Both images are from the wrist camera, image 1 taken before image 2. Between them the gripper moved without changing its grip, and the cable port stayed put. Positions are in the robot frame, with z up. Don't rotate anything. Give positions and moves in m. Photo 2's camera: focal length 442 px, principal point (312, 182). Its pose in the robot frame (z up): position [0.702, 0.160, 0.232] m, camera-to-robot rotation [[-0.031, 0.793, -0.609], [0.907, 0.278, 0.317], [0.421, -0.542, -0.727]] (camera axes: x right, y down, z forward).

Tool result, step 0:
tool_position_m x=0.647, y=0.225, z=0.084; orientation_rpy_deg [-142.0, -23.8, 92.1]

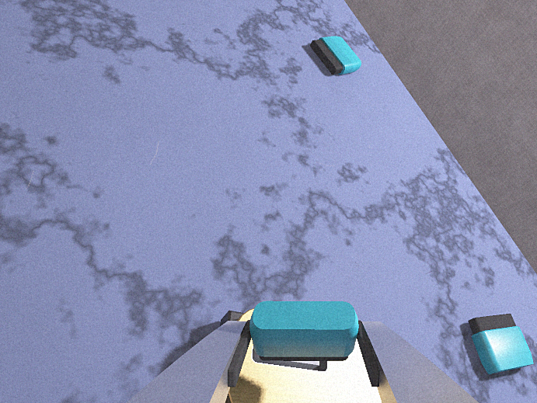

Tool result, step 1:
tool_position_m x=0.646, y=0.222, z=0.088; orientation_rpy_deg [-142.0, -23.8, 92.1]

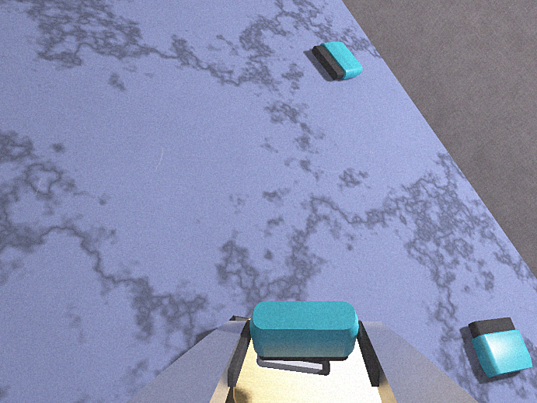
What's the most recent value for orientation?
[-142.0, -23.8, 92.1]

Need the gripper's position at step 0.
x=0.647, y=0.225, z=0.084

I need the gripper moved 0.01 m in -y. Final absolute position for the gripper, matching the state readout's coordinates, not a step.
x=0.646, y=0.212, z=0.088
